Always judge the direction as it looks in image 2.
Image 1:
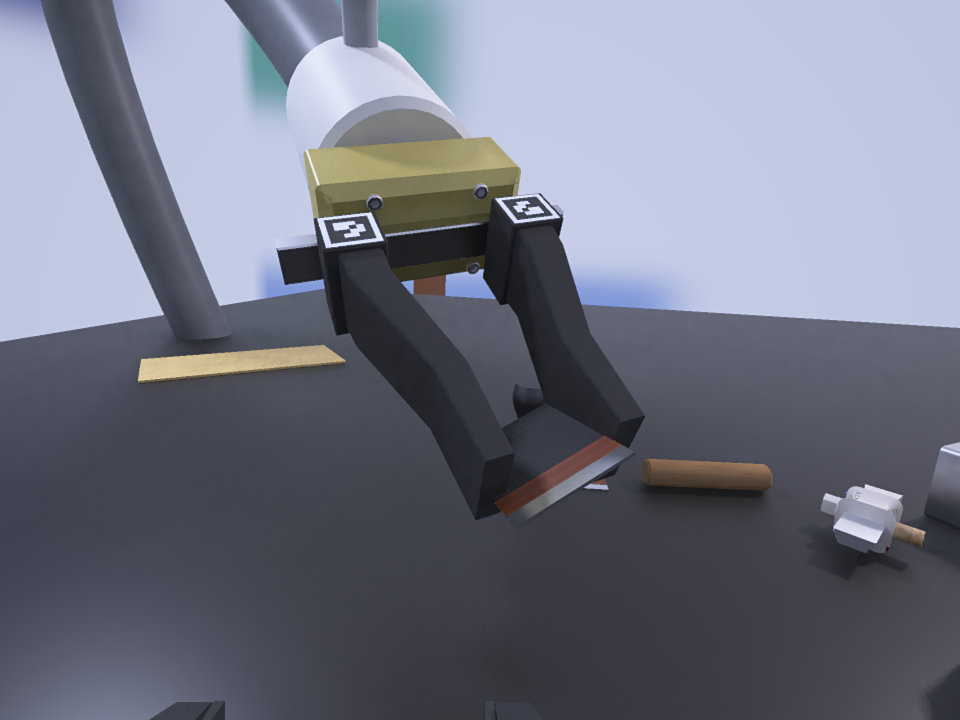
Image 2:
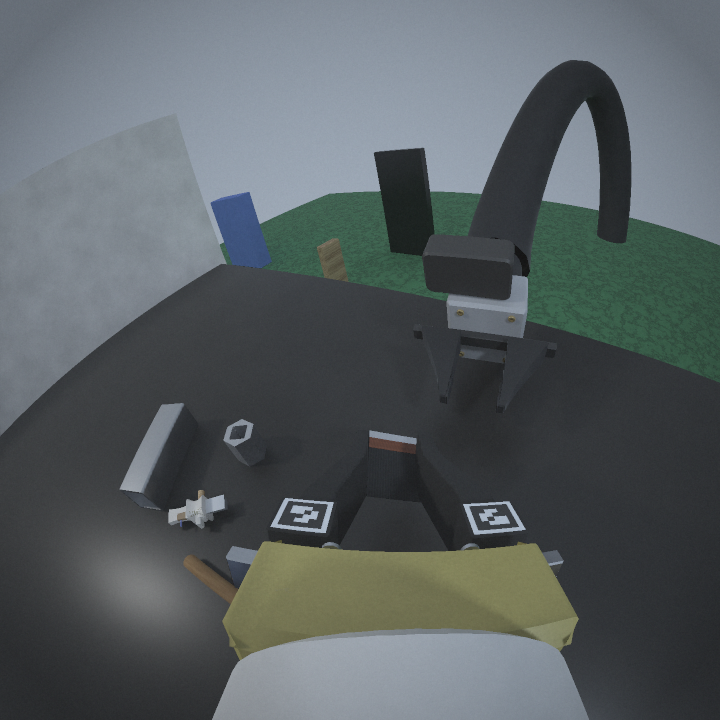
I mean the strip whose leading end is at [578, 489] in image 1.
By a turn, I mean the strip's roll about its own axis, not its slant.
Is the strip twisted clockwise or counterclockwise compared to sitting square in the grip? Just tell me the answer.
Clockwise

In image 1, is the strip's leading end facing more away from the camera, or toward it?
Toward

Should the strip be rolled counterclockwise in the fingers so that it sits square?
Yes
